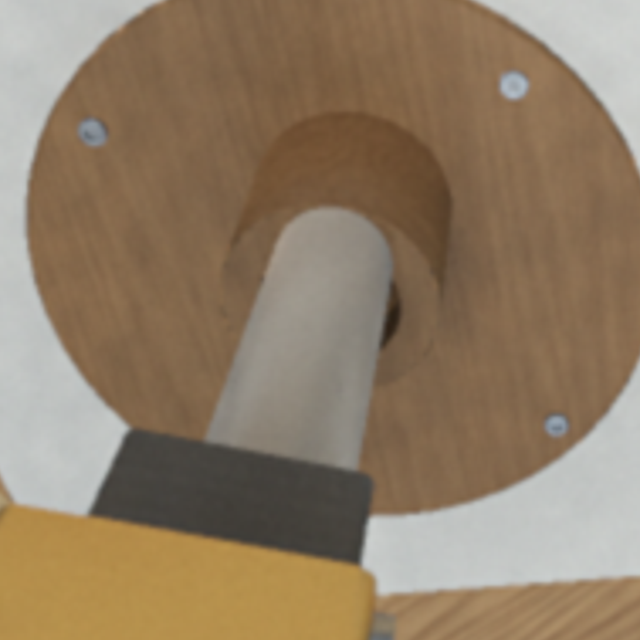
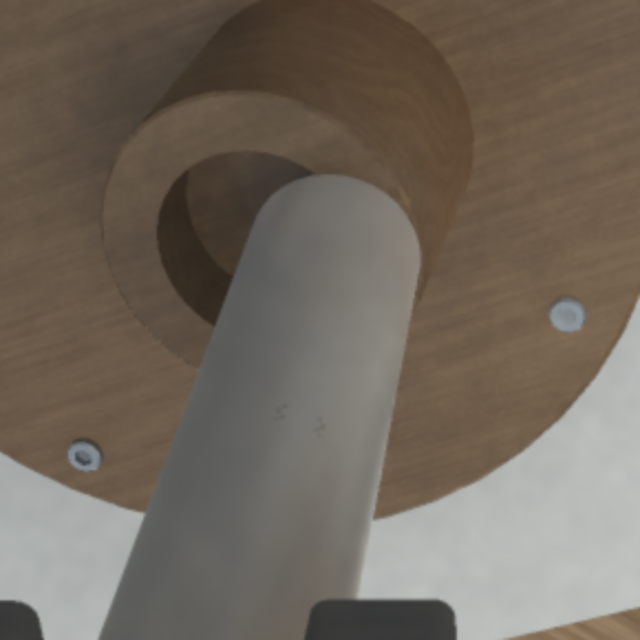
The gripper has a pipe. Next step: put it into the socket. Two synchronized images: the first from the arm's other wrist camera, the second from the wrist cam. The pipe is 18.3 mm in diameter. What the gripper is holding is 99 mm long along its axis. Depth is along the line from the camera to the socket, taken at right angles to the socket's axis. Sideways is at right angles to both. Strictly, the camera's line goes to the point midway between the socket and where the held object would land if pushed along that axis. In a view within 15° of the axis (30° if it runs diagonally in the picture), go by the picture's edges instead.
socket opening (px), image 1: [330, 305]
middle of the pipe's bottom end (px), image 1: [333, 263]
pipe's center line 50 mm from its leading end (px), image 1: [287, 435]
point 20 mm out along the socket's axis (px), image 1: [313, 378]
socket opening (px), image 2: [260, 251]
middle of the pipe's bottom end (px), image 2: [335, 254]
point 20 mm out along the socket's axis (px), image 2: [208, 337]
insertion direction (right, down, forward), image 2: [0.12, -0.57, 0.81]
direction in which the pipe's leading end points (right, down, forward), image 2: [0.01, -0.57, 0.82]
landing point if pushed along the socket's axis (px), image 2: [337, 249]
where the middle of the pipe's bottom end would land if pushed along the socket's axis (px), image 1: [334, 259]
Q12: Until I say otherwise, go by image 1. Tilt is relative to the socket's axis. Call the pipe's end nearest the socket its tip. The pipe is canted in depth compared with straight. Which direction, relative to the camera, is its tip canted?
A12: Away from the camera
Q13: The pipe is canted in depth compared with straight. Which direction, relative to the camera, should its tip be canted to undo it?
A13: Toward the camera
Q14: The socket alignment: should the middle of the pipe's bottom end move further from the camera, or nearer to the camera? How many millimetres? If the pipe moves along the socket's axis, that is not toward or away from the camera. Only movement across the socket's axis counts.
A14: further, 8.5 mm
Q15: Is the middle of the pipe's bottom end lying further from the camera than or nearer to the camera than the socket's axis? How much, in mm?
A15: nearer, 8.5 mm
